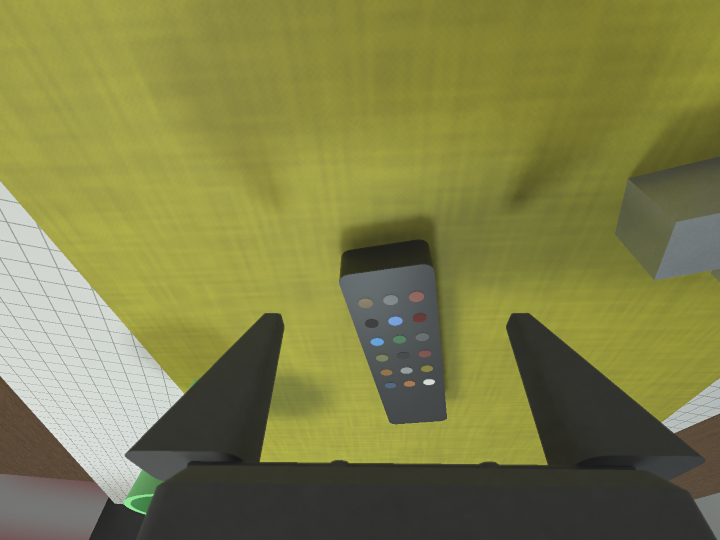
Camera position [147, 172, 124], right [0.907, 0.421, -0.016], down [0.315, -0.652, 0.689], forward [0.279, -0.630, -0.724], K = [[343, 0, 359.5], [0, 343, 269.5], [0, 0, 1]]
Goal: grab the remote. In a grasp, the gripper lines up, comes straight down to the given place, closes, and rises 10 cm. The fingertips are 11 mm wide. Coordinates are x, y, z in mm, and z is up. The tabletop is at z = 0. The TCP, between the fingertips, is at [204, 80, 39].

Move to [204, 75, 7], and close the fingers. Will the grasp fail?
No

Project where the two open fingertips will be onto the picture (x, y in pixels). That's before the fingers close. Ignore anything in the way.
[293, 272] and [481, 271]

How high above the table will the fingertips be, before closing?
7 mm

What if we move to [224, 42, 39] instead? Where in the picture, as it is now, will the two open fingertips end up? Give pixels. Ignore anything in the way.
[301, 375] and [486, 375]
